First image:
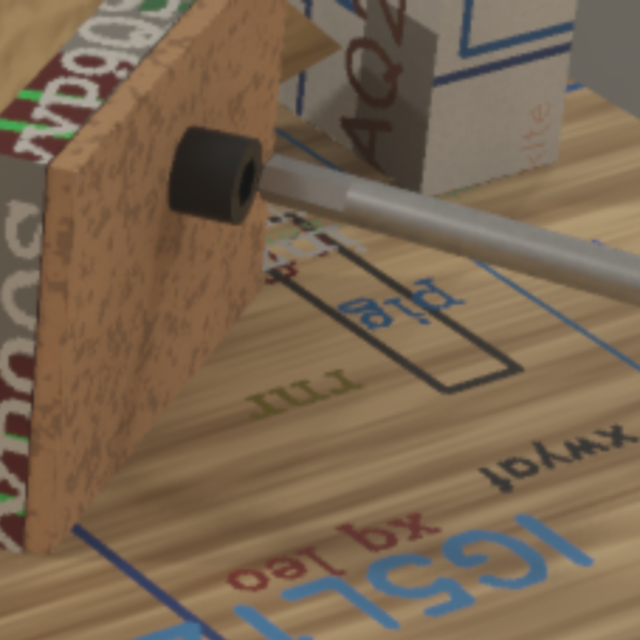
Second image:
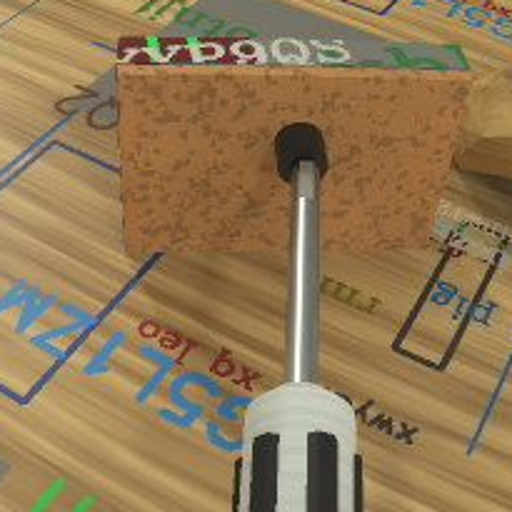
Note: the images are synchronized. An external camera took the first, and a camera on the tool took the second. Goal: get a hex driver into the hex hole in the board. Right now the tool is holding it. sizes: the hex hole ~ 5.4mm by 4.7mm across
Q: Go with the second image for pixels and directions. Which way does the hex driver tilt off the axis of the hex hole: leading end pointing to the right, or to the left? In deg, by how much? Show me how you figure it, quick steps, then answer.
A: Leading end at (306, 169)
50 mm back along its center line: (300, 408)
If it were straight, that would be at (346, 410)
The difference has a component of 45.1 px to the left
At about 7.31 px/mm, that's 45.1 / 7.31 = 6.2 mm
Its back end leans asin(6.2 / 50) = 7° that way, so its leading end points to the right
Answer: 7 degrees right
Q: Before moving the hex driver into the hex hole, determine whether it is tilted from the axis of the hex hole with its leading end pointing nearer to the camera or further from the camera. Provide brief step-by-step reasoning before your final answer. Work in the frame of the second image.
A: If it were straight, the hex driver would be seen about 42° from end-on
It's seen about 41° from end-on
Its back end leans 42 - 41 = 1° nearer to the camera, so its leading end points further from the camera
Answer: Further
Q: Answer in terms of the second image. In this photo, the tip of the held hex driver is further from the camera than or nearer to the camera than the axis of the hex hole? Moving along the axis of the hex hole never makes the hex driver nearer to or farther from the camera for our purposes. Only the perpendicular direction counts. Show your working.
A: The second image: leading end at (306, 169), hex hole at (303, 166)
The first image: leading end at (266, 176), hex hole at (247, 182)
Let g be the gap along the axis, d the offset away from the second image's camera, and s the offset to the right in the second image
s ≈ 0.4 mm
In the second image it looks 0.6 mm out along the axis: 0.67 g + 0.75 d = 0.6
In the first image it looks 1.8 mm out along the axis: 0.96 g + 0.18 d + 0.2 s = 1.8
Solving: g = 2.0 mm, d = -1.0 mm
Answer: Nearer
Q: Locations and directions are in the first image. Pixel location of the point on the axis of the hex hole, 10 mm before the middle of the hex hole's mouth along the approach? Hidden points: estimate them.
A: (339, 202)
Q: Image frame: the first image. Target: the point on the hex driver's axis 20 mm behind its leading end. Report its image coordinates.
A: (443, 226)
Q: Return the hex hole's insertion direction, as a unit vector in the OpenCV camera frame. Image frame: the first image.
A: [-0.89, -0.25, 0.39]
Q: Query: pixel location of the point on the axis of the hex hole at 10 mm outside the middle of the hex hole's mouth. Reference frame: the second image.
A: (309, 205)
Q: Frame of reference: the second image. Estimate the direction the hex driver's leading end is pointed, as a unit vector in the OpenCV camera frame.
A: [0.02, -0.65, 0.76]
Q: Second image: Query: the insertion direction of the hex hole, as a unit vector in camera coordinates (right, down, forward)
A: [-0.11, -0.66, 0.74]
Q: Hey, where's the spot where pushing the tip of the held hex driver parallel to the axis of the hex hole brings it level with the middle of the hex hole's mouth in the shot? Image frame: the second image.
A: (304, 162)
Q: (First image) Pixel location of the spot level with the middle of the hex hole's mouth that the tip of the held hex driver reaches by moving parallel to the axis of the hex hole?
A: (248, 172)
